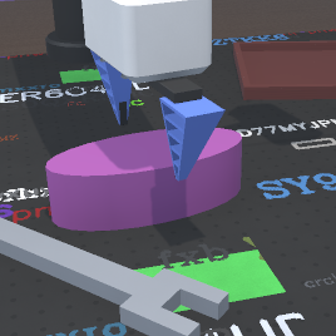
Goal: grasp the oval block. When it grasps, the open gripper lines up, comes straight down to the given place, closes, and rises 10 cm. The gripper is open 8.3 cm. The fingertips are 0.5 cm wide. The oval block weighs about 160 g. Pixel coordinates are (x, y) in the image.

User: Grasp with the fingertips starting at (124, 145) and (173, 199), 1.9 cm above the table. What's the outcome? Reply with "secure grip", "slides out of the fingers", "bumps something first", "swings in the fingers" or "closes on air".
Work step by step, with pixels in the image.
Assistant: Way in: clear.
The fingers overlap it by 1.6 cm from their tips.
Width at the pads: 5.3 cm
Once gripped, the pads press on it head-on.
Weight: about 160 g
Center of mass: (149, 176), 0.2 cm horizontally from the middle of where it's gripped
The pads can hold that.
Answer: secure grip
